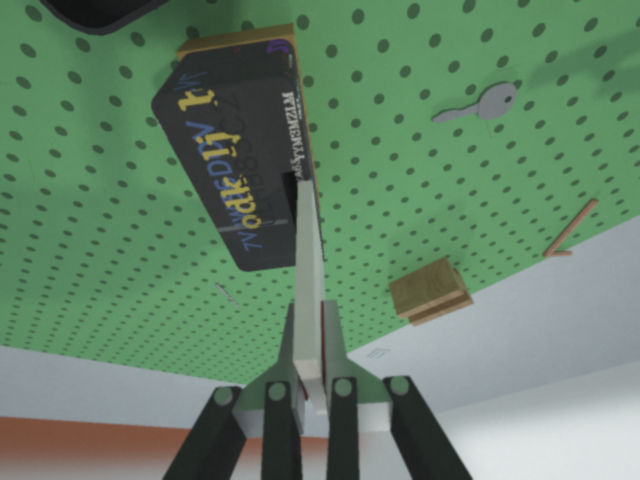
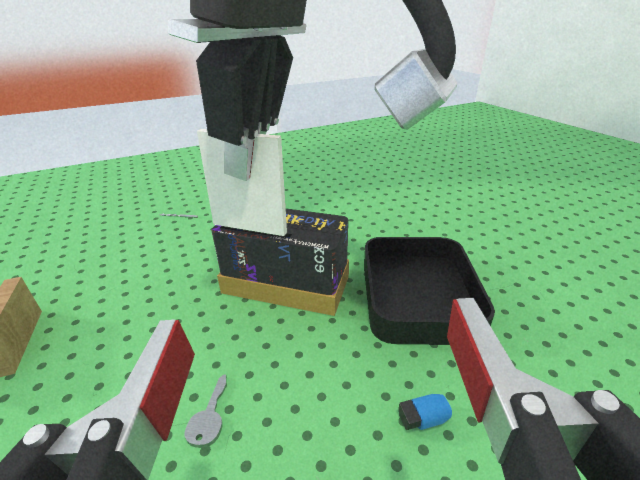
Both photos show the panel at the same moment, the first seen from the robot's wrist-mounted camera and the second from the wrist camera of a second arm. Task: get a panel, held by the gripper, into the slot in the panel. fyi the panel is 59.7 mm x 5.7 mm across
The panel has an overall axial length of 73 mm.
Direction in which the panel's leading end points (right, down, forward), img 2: [0.00, 0.86, 0.51]

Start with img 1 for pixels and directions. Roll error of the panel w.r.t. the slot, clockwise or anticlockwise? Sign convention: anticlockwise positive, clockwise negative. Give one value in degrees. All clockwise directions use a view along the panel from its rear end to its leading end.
-1
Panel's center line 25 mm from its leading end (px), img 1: (313, 272)
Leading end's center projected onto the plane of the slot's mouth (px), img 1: (312, 221)
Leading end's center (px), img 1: (312, 230)
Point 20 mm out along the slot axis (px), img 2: (252, 208)
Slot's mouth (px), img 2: (255, 231)

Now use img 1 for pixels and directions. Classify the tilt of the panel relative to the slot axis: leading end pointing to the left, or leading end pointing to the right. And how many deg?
2° right
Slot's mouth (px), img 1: (299, 221)
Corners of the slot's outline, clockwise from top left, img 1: (280, 173), (294, 171), (313, 257), (302, 259)
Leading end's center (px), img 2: (249, 228)

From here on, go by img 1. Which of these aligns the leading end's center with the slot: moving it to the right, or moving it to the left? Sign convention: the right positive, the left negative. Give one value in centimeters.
-0.6

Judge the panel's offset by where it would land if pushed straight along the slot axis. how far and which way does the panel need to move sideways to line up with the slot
6 mm left
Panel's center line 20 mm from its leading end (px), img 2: (246, 205)
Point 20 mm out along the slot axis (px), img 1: (300, 252)
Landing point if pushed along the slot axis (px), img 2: (250, 235)
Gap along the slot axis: 0.6 cm
